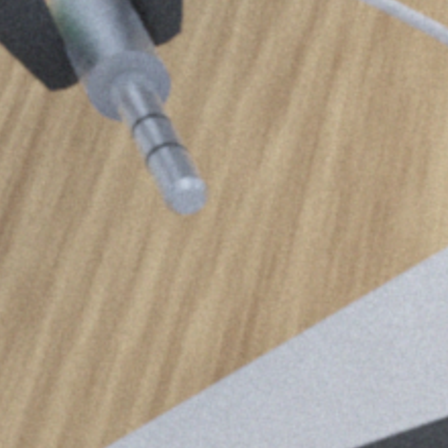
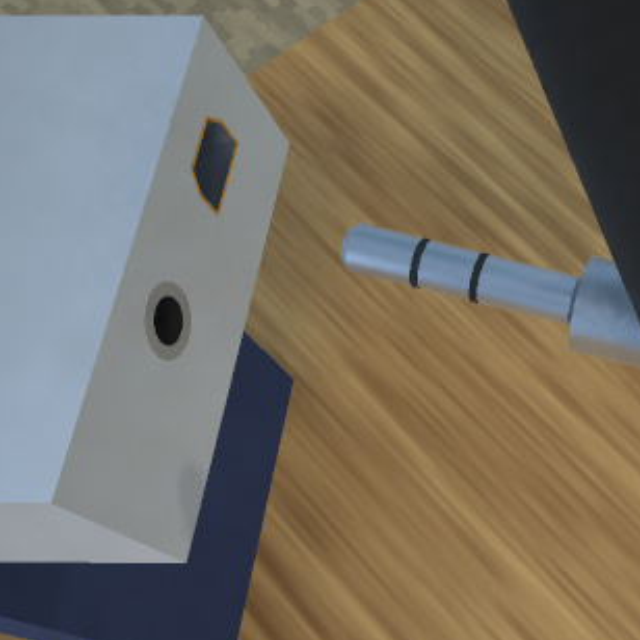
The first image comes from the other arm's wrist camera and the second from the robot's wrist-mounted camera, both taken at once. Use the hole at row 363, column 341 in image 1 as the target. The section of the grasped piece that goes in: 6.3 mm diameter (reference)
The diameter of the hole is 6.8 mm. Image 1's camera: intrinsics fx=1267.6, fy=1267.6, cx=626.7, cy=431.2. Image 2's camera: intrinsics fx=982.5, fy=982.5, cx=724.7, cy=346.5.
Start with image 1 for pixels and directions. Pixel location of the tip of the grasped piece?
[188, 201]
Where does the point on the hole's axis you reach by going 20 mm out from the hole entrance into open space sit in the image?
[265, 275]
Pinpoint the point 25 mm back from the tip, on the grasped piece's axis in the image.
[138, 104]
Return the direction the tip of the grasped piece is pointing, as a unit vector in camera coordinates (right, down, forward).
[0.49, 0.68, -0.54]
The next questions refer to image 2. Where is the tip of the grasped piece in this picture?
[348, 245]
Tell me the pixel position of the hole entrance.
[168, 320]
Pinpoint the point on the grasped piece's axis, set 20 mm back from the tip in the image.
[504, 283]
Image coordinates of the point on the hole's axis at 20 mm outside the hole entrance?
[315, 321]
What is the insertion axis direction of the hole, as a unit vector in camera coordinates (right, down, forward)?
[-1.00, 0.00, 0.02]
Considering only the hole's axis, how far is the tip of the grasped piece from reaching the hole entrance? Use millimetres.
28.2 mm
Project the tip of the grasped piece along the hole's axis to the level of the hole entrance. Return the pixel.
[127, 244]
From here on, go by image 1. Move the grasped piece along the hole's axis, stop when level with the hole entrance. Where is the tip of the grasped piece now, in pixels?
[300, 329]
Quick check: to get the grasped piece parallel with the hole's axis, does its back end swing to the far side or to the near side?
near side
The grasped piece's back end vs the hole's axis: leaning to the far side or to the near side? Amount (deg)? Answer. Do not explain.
11 degrees to the far side
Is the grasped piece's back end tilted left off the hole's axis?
no
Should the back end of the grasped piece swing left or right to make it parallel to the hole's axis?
left
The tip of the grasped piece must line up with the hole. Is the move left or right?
right
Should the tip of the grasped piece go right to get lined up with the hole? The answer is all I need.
yes
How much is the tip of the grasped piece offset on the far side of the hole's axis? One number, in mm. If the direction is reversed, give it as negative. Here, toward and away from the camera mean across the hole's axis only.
-13.0
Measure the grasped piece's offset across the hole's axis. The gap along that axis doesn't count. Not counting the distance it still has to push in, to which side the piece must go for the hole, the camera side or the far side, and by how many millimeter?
To the far side, 13.0 mm.
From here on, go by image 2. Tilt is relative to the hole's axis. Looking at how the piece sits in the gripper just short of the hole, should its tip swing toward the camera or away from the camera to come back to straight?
Its tip should swing 2° away from the camera.
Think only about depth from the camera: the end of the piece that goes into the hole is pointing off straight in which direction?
Toward the camera
